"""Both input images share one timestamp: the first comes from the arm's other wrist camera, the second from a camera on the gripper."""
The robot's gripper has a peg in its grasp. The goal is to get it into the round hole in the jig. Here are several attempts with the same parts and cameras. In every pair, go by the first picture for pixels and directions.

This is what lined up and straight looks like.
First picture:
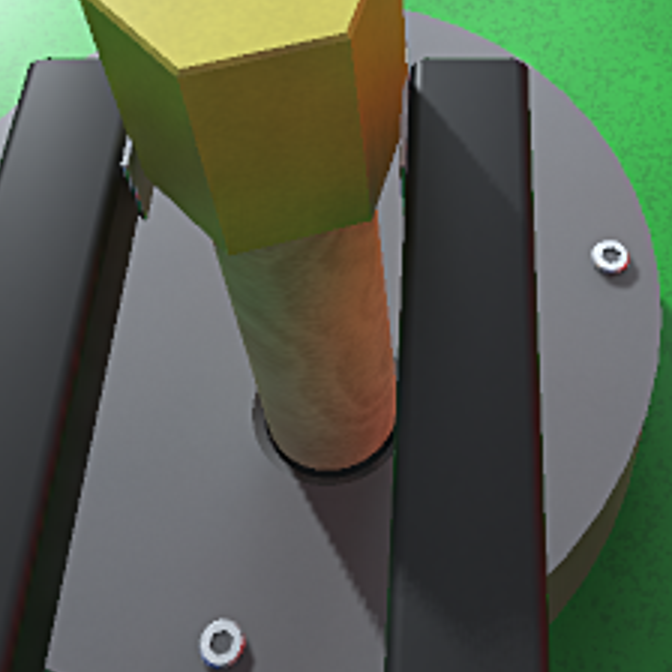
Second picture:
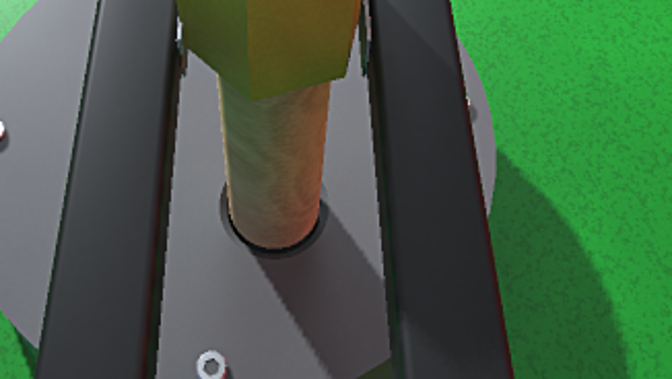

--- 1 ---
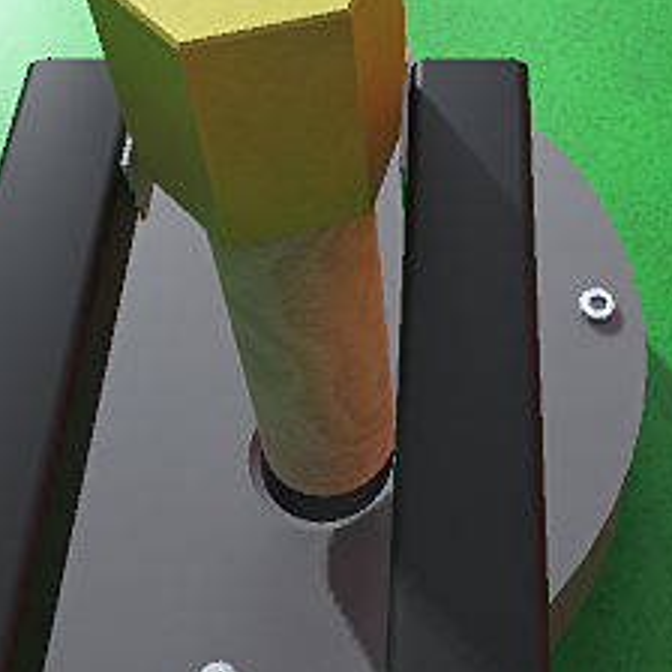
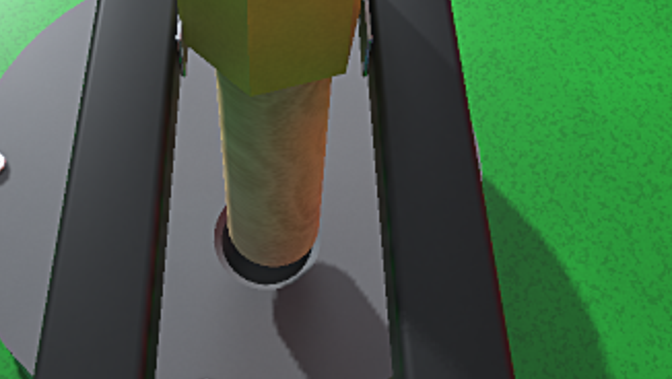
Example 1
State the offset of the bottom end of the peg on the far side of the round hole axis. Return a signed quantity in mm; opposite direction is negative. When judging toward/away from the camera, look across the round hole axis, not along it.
-1.8

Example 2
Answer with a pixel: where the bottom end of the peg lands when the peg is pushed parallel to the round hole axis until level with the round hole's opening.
[335, 460]

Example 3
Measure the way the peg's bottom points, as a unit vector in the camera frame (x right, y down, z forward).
[0.00, 0.70, 0.72]

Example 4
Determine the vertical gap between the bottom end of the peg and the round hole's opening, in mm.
10.6 mm

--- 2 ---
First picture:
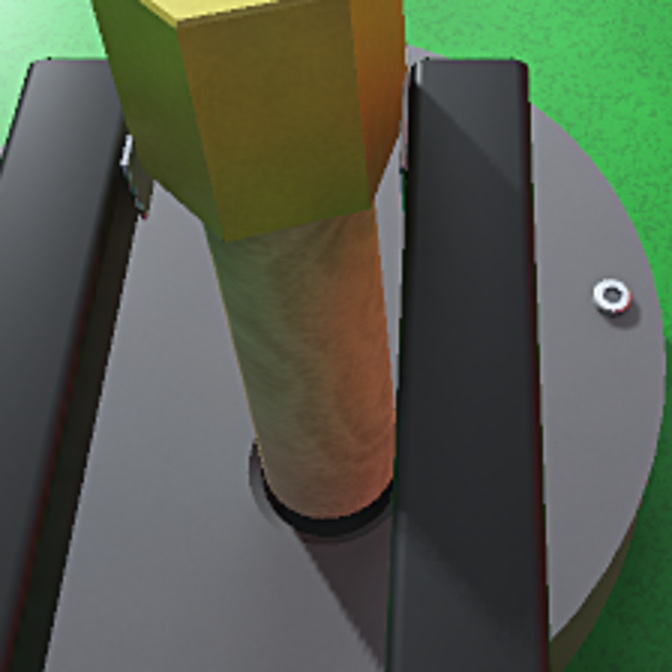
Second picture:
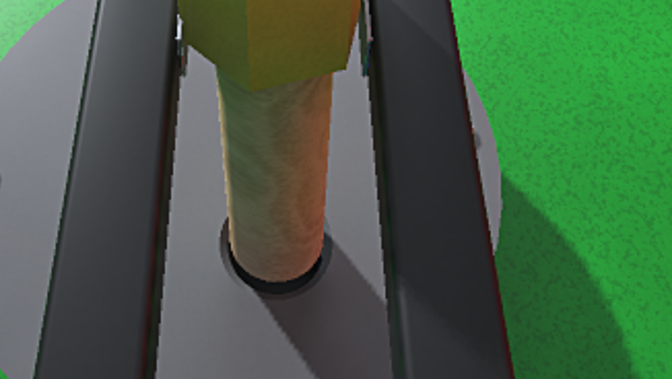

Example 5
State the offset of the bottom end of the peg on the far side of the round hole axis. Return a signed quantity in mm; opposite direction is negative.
0.4

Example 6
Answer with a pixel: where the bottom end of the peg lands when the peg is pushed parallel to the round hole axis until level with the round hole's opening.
[332, 457]

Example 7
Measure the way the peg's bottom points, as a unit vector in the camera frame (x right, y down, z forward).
[0.01, 0.73, 0.68]

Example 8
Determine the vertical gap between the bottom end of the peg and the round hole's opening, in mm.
1.6 mm

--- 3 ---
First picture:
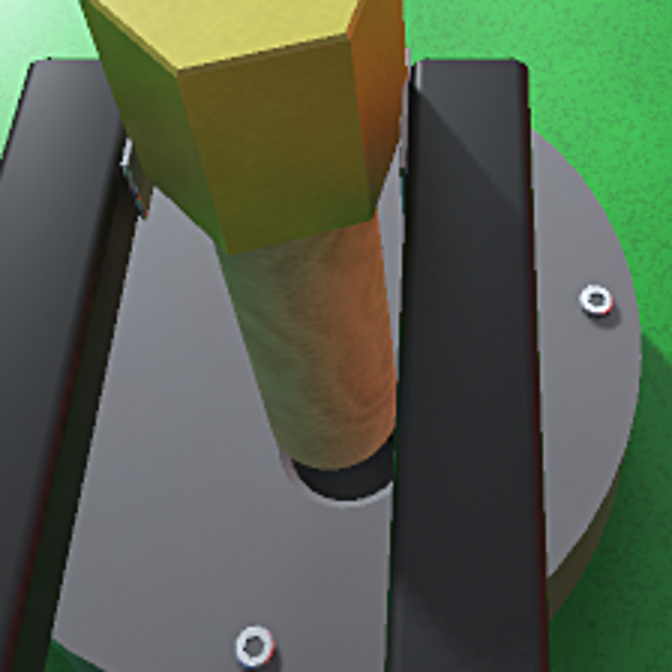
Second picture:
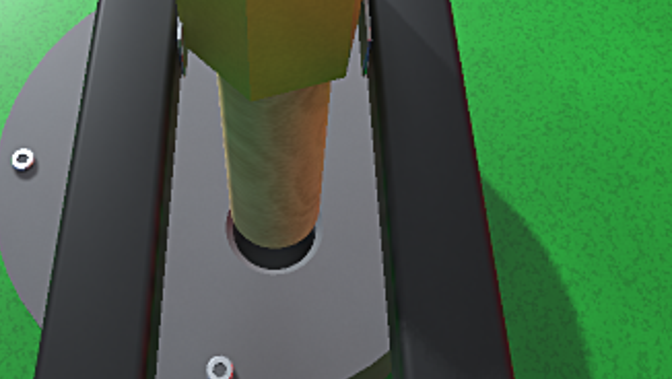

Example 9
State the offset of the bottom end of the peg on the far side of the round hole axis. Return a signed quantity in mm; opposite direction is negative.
-6.1

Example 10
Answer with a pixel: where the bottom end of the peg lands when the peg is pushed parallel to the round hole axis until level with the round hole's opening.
[347, 472]

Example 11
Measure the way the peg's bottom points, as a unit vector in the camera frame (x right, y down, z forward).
[0.00, 0.65, 0.76]

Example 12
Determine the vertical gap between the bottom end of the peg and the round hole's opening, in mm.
27.0 mm

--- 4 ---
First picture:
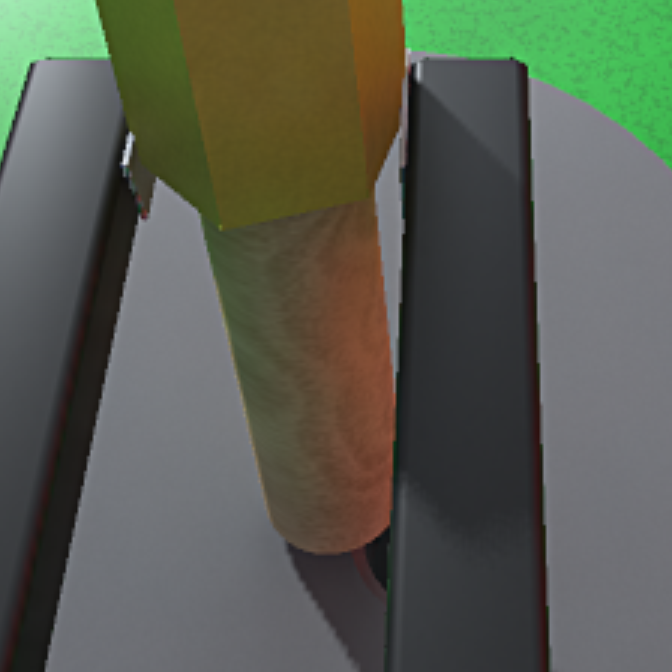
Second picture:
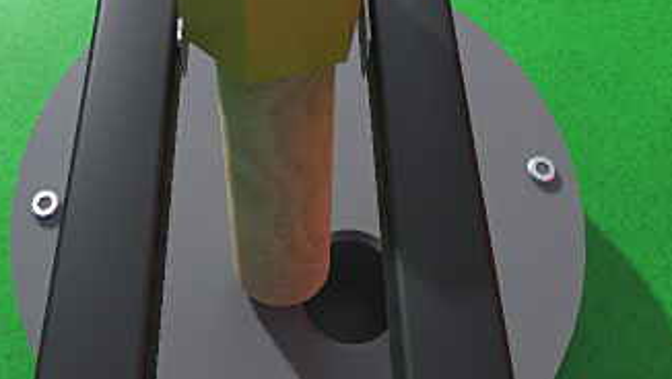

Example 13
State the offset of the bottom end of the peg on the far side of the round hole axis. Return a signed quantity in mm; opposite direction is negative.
8.1

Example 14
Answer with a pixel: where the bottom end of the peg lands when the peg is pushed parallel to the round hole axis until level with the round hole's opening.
[336, 494]

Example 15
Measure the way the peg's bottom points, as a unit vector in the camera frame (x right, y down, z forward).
[0.02, 0.79, 0.61]

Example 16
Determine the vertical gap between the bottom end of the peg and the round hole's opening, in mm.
2.9 mm
